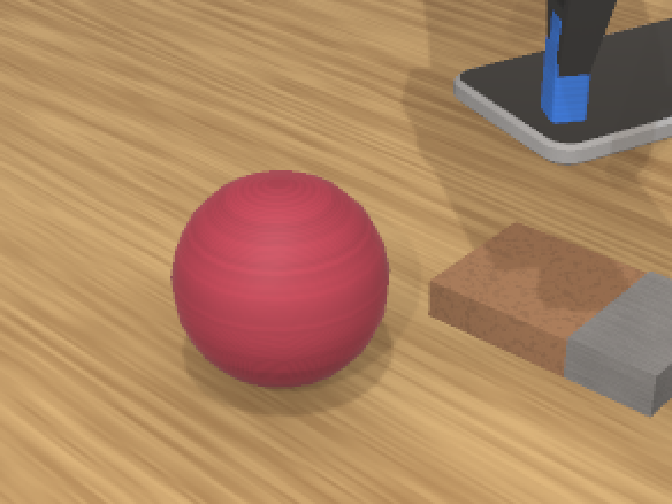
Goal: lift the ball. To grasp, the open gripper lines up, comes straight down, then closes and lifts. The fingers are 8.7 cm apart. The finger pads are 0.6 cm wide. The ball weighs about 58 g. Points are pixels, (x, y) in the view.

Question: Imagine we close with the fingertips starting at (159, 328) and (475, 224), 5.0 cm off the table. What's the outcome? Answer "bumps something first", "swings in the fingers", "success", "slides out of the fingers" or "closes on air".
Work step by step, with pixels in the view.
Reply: Way in: clear.
Between the pads: nothing. They close 1.1 cm to the side of it.
Answer: closes on air
